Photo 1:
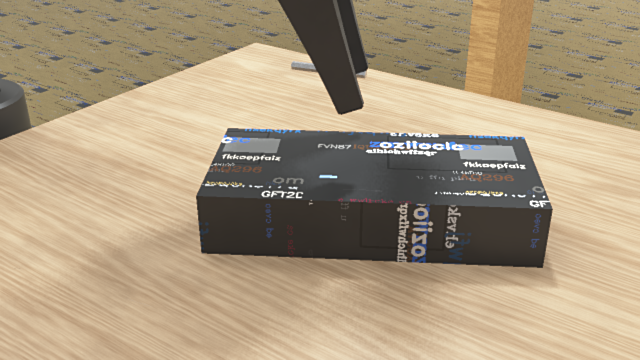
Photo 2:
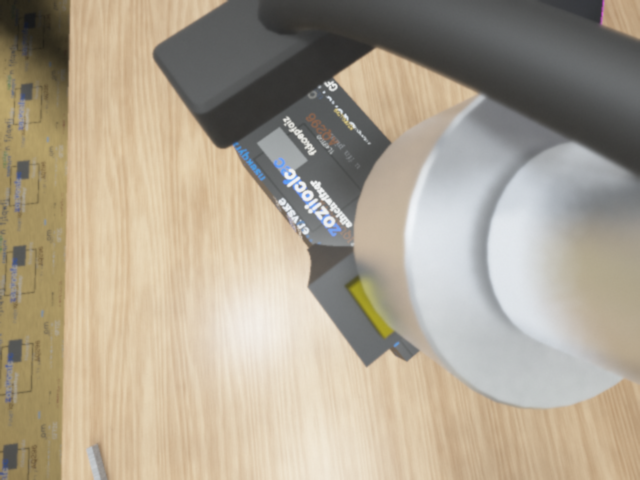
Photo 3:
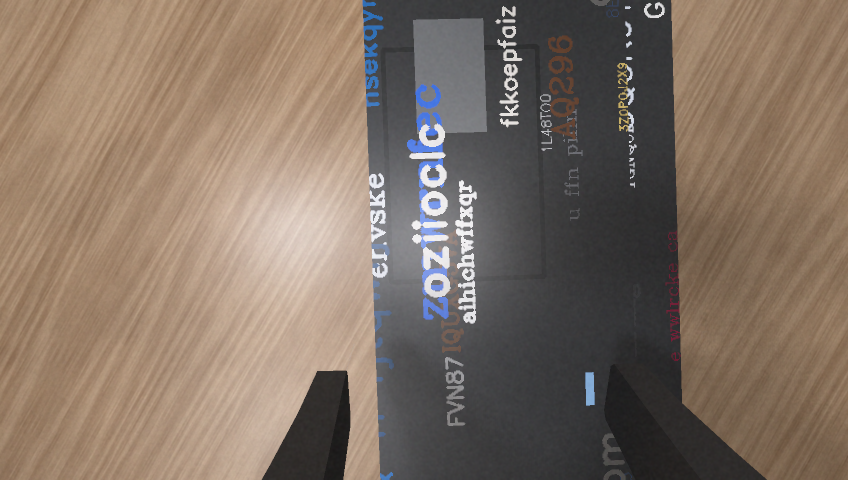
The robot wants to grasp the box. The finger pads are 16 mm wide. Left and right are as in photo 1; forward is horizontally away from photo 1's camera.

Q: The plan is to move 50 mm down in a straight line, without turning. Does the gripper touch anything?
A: Yes
